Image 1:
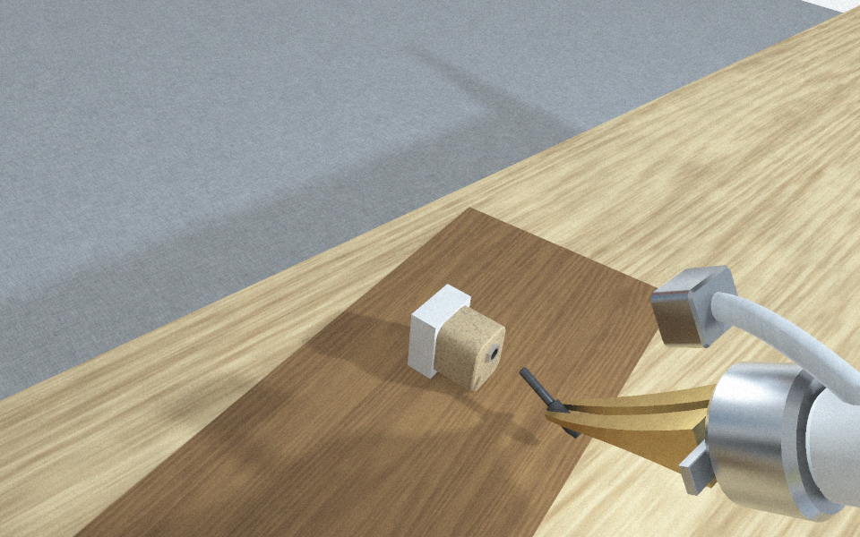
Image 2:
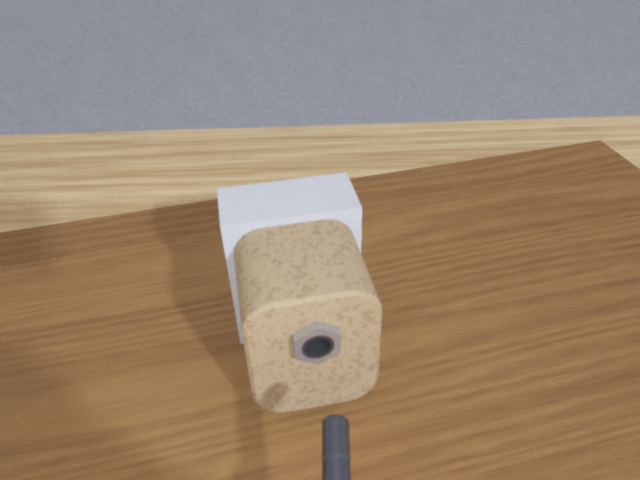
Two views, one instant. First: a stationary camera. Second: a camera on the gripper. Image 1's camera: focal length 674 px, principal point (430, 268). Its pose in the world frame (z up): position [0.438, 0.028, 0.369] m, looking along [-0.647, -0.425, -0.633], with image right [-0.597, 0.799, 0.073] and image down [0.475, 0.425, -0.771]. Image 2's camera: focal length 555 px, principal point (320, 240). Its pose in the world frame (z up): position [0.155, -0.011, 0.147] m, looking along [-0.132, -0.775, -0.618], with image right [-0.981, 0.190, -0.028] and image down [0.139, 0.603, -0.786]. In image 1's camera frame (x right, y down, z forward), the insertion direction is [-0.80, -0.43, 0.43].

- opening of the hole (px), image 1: (494, 353)
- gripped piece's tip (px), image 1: (521, 369)
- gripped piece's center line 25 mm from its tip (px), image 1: (546, 398)
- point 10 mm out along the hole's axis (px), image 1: (506, 360)
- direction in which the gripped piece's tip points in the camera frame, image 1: [-0.62, -0.71, 0.34]
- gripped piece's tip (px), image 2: (335, 417)
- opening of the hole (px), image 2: (318, 347)
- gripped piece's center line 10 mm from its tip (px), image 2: (336, 461)
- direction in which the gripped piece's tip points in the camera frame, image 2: [0.00, -0.82, 0.58]
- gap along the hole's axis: 21.9 mm
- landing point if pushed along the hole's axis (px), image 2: (318, 347)
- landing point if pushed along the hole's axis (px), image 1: (494, 353)
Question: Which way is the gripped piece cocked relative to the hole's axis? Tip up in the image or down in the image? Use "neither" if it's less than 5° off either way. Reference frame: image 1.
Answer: up
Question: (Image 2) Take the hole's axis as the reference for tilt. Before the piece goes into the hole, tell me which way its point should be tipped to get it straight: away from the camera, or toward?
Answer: Away
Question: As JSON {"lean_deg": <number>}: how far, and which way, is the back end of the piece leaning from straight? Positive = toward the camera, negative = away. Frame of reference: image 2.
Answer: {"lean_deg": -15.2}
